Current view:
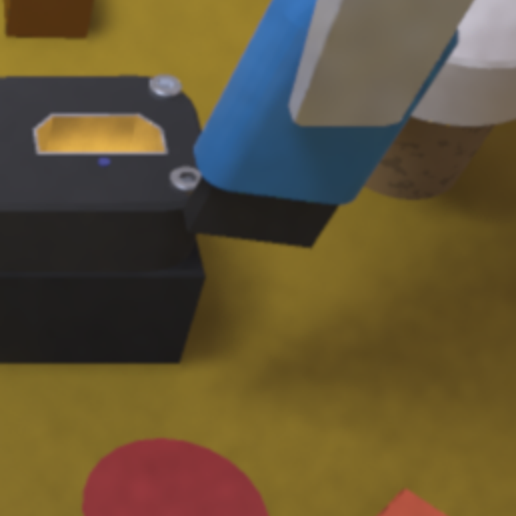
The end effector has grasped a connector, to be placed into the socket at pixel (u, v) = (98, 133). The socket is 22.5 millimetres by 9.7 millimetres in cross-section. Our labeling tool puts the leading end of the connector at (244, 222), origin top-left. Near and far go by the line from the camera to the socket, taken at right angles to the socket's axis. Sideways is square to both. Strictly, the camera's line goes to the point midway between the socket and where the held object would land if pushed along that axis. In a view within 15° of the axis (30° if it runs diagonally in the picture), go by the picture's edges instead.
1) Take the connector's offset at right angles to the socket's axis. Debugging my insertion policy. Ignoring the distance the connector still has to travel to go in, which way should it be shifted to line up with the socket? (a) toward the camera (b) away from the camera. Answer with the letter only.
b
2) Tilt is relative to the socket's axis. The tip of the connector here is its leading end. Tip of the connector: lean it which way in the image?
Right
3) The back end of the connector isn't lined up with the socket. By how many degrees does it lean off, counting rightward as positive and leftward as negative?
+10°
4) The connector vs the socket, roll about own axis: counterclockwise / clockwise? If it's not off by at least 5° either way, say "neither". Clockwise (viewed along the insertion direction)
neither
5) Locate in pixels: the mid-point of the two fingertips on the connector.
(328, 84)
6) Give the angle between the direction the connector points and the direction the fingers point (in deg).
10
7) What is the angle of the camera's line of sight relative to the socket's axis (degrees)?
47
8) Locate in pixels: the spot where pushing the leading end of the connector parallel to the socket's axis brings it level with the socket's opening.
(241, 230)
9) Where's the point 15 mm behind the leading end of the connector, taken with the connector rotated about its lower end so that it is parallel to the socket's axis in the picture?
(264, 160)
